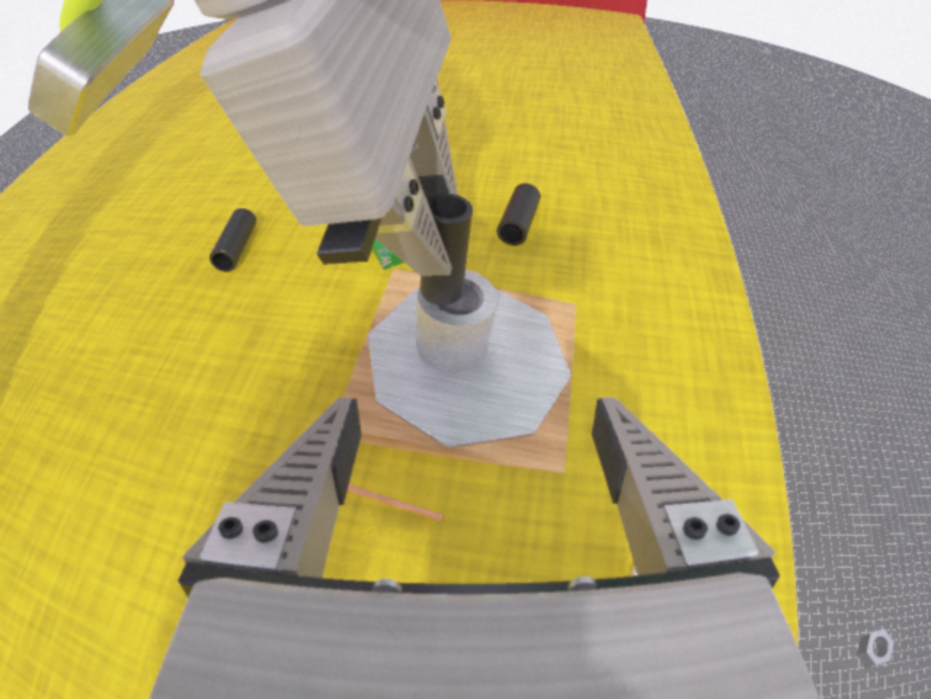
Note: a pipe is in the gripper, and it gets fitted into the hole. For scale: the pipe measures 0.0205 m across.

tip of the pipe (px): (441, 289)
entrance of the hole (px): (457, 295)
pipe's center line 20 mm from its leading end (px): (443, 257)
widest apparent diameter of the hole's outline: 45 px
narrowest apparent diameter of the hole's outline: 32 px
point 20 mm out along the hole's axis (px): (461, 264)
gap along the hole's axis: 1.8 mm
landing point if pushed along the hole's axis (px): (441, 292)
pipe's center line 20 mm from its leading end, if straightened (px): (444, 257)
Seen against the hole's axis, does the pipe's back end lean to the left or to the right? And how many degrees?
0°
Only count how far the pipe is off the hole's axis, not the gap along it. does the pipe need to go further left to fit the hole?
no
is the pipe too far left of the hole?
yes
